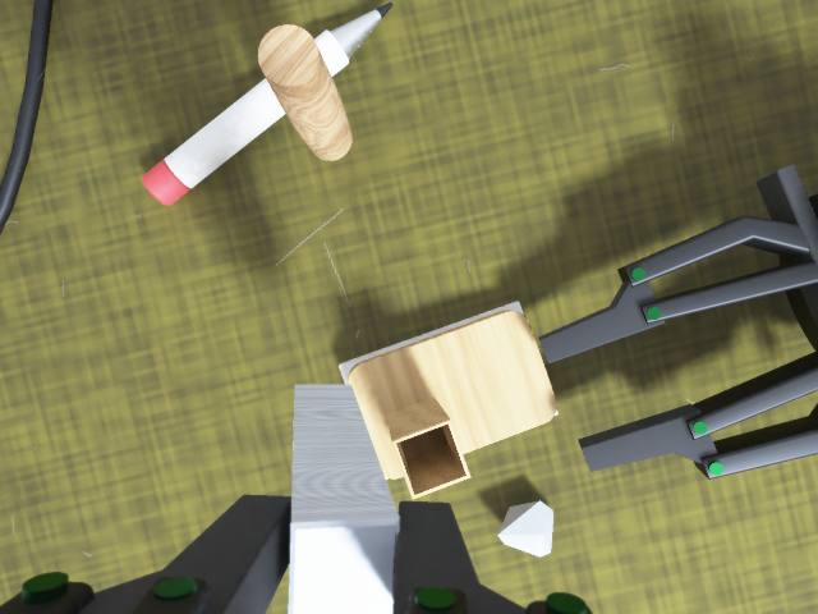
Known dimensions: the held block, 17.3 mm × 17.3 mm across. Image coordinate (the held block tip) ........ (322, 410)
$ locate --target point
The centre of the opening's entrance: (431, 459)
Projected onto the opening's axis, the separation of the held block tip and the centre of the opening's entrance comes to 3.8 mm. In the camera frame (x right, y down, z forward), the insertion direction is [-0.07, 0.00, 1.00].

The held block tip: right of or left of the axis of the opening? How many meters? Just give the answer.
Left, 0.0348 m
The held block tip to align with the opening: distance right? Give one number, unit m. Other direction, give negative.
0.0348
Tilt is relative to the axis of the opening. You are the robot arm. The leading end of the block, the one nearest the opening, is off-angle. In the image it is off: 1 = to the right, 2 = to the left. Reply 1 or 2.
2
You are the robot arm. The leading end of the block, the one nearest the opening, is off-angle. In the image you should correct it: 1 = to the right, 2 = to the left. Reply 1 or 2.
1
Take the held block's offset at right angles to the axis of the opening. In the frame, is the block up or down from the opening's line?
It's up from the line in the frame.
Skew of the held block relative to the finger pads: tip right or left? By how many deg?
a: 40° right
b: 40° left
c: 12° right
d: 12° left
d
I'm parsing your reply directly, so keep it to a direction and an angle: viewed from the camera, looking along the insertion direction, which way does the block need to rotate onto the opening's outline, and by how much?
counterclockwise 22°
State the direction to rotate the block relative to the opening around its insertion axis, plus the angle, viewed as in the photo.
counterclockwise, 22°
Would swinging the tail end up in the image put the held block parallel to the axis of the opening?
Yes
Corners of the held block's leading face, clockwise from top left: (297, 386), (348, 386), (346, 434), (295, 435)
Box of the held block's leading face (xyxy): [295, 386, 348, 435]
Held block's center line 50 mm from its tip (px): (331, 478)
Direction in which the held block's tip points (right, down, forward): [-0.19, -0.12, 0.97]
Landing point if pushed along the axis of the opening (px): (323, 408)
